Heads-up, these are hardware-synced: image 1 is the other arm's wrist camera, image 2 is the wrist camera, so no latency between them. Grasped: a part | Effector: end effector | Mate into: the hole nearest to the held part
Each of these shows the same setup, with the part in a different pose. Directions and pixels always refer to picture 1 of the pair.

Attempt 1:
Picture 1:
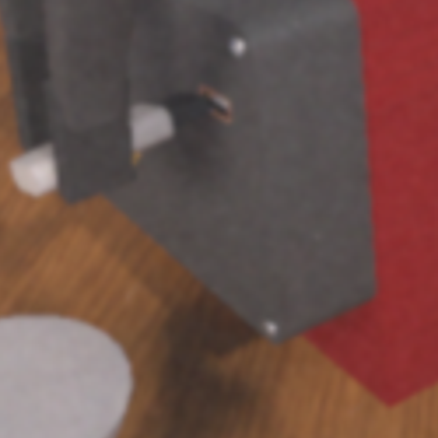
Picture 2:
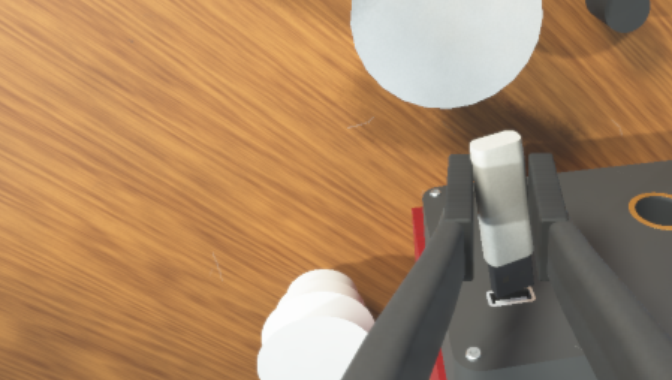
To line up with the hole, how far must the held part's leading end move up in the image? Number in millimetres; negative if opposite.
-2.1
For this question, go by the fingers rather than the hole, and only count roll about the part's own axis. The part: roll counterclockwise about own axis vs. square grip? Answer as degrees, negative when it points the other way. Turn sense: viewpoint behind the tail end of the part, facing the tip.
+22
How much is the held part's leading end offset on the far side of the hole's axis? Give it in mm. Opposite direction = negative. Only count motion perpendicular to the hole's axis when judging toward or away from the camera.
-1.1
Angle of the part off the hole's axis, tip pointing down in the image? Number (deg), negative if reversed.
-4
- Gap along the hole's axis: 5.3 mm

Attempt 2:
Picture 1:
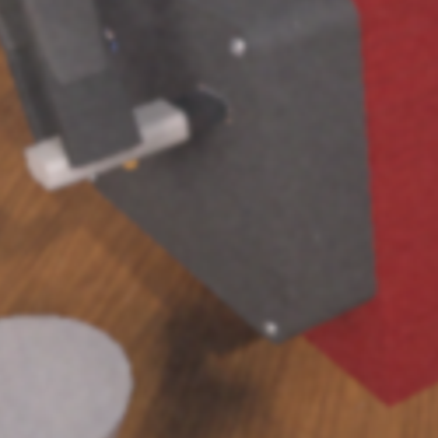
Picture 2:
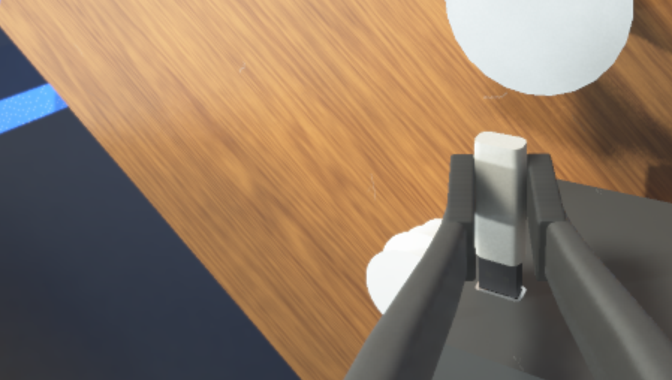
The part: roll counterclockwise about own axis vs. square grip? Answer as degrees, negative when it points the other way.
-24
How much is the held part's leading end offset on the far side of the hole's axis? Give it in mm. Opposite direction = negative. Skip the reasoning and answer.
-0.1
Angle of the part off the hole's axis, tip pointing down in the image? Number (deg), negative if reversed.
0
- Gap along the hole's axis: 0.2 mm

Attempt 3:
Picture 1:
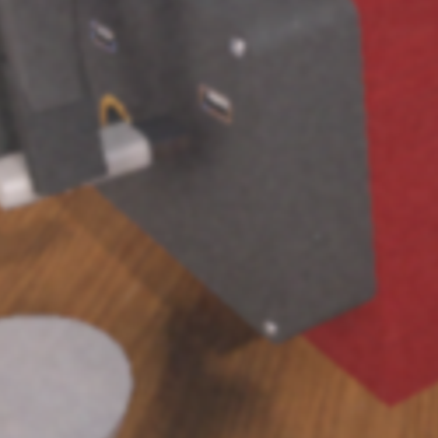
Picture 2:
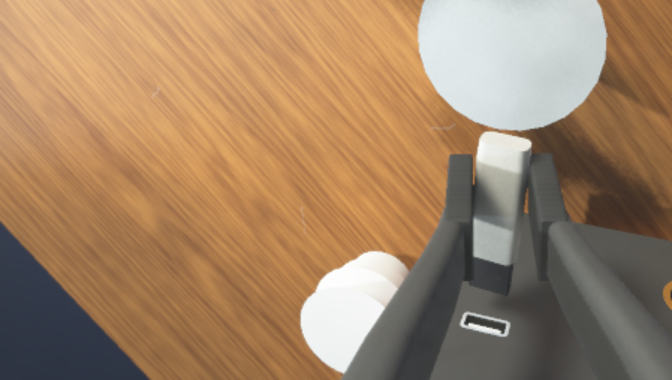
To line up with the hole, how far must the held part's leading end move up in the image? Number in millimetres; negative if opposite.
+3.1
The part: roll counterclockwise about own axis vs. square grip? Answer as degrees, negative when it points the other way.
-18
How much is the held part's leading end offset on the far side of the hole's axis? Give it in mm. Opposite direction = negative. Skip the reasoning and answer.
+1.2
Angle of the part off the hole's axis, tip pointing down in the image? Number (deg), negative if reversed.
+3
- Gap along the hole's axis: 11.1 mm

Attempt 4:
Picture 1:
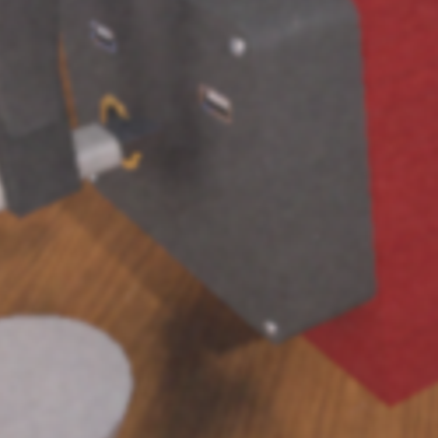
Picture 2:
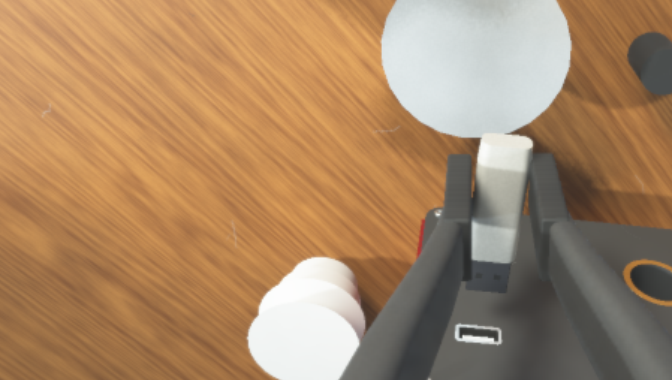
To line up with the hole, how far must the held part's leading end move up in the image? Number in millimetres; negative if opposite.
+0.1
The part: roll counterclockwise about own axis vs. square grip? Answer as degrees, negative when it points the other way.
0
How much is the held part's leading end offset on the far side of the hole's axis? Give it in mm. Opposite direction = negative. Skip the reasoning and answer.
0.0
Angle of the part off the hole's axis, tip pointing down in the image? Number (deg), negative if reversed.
0
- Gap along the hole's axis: 18.4 mm

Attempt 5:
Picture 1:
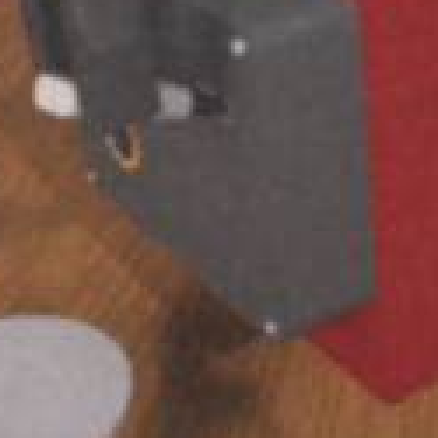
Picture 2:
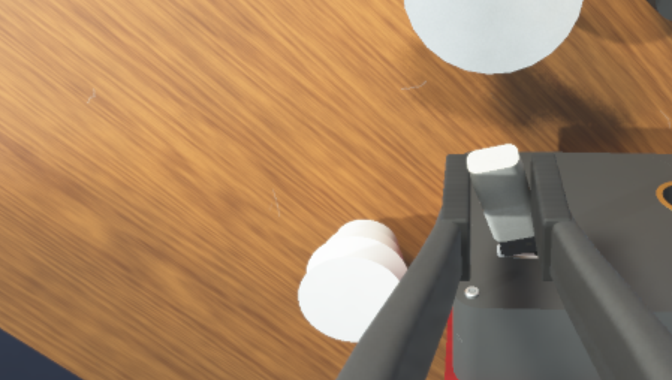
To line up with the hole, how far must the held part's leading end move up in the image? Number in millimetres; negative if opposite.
-1.5
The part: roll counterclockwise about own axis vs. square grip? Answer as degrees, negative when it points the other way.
+5
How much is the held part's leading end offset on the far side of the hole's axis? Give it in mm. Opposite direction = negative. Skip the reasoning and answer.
0.0
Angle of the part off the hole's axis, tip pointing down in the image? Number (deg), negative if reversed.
+15
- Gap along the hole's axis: 2.4 mm

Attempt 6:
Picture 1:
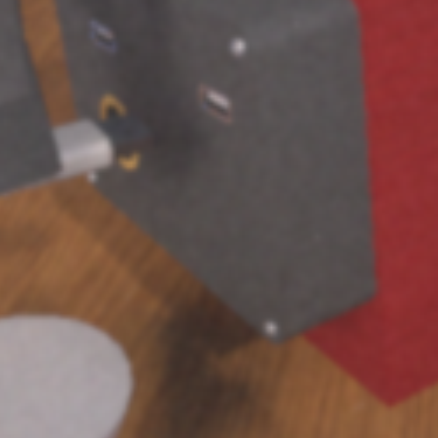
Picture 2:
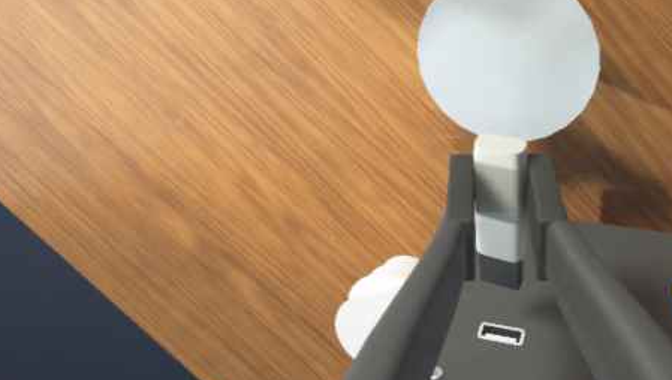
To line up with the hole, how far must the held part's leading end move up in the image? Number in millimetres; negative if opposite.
0.0
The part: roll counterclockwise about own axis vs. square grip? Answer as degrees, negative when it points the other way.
-22
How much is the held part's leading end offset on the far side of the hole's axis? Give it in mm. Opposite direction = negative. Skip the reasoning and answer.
0.0
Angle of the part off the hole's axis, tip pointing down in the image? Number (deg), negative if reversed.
+5
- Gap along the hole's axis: 20.5 mm
